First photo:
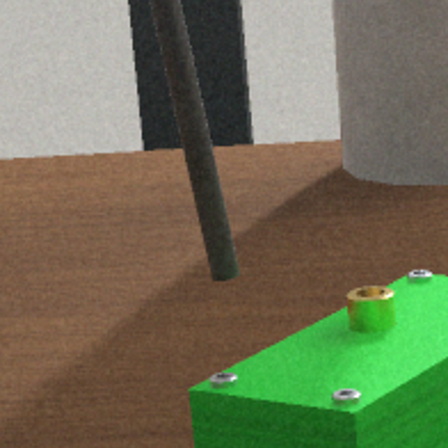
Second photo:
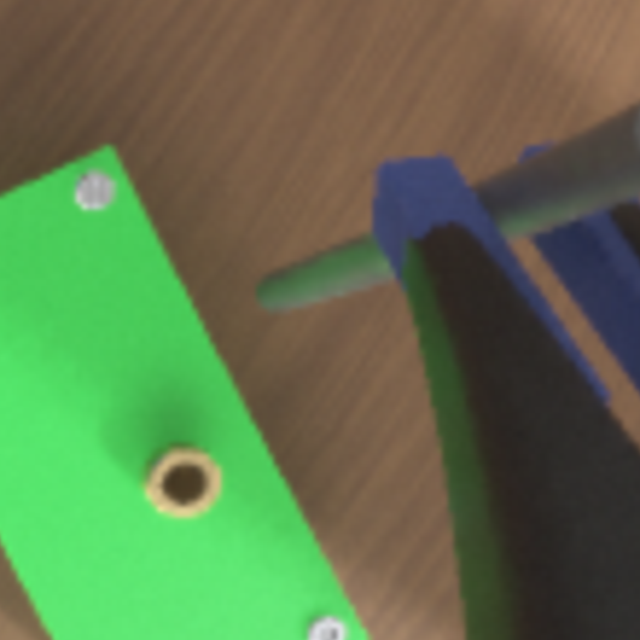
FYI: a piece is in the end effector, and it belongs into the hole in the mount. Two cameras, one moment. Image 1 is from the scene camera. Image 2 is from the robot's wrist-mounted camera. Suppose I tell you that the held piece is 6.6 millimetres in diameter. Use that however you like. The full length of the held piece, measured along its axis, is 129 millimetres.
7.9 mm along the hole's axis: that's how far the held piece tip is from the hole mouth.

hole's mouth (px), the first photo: (370, 292)
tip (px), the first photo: (226, 276)
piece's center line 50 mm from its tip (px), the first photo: (179, 68)
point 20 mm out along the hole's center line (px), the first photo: (364, 210)
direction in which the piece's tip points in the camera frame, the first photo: [0.18, 0.93, 0.33]
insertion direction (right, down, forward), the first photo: [0.06, 0.96, 0.29]
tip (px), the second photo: (277, 291)
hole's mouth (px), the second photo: (184, 484)
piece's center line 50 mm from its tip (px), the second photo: (370, 258)
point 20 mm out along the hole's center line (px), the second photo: (204, 508)
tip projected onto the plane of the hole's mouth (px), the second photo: (267, 288)
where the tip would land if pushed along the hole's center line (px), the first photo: (229, 308)
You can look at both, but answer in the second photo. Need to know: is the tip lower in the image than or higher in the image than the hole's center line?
higher
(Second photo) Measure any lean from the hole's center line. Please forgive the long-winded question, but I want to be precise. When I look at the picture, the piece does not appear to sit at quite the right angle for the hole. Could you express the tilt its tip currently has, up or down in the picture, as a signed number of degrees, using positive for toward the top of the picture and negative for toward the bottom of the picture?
-7°
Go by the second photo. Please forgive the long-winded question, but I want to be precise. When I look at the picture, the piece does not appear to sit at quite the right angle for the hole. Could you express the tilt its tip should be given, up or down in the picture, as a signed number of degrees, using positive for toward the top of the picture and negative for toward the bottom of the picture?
+7°
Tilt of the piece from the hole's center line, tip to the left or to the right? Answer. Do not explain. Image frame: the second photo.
left
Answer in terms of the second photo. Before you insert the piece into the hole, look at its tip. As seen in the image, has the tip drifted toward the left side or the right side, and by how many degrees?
The left side, 2 degrees
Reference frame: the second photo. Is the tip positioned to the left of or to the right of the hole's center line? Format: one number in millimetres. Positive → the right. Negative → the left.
13.1
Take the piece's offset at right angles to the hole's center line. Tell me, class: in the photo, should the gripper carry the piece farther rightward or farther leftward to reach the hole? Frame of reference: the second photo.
It should carry it farther leftward.
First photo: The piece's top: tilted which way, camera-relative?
Toward the camera.
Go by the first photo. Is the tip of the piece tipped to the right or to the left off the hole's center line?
right
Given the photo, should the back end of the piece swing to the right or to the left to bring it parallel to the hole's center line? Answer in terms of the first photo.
right
